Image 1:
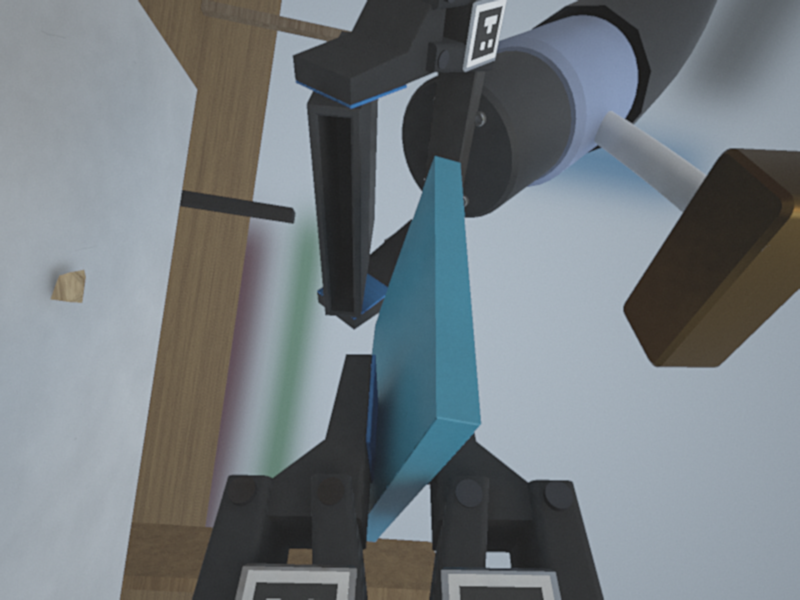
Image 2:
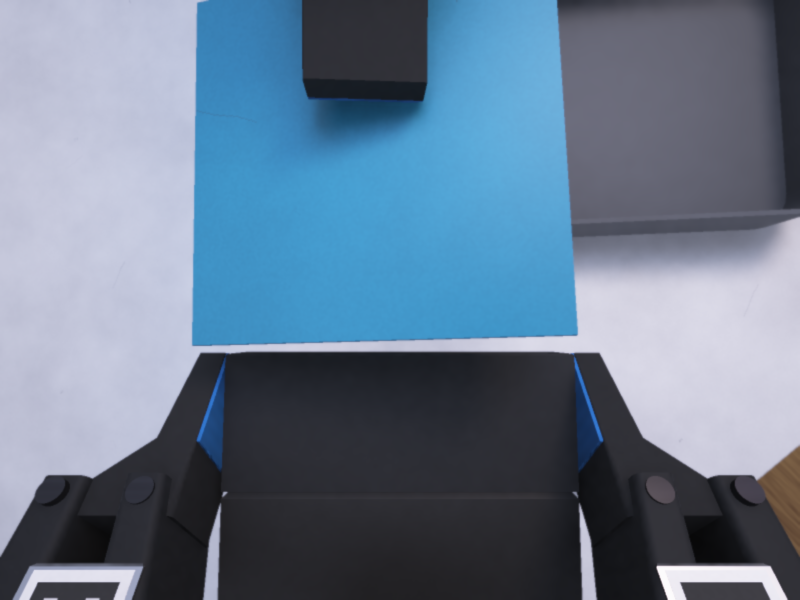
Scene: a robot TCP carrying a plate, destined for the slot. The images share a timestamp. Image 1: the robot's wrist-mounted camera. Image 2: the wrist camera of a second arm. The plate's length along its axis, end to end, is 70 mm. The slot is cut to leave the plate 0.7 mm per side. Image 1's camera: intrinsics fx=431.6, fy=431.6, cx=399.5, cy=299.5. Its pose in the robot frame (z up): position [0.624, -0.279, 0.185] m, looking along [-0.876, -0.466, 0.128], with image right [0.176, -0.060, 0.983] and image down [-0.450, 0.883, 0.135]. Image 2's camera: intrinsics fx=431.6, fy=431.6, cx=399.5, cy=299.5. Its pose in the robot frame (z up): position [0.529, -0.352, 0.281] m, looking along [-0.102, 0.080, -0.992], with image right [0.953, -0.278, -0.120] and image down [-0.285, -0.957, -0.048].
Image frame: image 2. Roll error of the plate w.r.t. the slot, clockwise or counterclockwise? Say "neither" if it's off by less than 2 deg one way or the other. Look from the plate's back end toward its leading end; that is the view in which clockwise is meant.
clockwise
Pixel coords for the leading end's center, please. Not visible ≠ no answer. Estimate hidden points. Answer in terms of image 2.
(373, 341)
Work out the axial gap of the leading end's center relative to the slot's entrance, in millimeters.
2.9
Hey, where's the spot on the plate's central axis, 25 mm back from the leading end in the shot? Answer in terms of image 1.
(406, 321)
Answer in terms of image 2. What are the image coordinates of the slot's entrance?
(400, 352)
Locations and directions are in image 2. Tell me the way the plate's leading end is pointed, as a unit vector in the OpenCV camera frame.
[0.03, 1.00, -0.09]
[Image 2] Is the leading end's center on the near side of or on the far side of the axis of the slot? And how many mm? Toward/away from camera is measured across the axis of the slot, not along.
21.7 mm to the near side
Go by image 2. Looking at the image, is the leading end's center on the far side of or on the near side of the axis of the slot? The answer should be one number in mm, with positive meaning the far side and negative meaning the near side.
-21.7
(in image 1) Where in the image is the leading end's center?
(409, 258)
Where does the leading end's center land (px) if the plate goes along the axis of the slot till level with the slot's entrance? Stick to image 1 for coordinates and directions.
(409, 252)
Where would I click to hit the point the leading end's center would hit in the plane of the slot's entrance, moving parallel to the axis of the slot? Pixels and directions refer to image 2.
(373, 357)
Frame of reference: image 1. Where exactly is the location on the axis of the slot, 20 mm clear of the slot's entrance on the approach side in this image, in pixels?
(328, 279)
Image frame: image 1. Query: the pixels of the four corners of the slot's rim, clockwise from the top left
(317, 116), (350, 119), (353, 313), (331, 312)
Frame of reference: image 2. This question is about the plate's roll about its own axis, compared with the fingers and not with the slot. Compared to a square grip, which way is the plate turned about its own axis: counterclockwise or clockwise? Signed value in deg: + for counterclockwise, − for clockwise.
-14
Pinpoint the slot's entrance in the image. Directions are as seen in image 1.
(339, 234)
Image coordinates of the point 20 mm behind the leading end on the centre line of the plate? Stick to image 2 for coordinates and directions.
(370, 233)
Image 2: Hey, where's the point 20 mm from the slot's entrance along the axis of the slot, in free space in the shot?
(400, 267)
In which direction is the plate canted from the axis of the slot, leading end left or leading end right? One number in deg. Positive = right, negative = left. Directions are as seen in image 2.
2
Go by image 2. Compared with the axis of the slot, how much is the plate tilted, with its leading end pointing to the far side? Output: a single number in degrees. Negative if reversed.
0
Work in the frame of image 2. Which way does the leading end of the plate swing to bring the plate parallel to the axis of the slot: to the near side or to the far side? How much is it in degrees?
0 deg
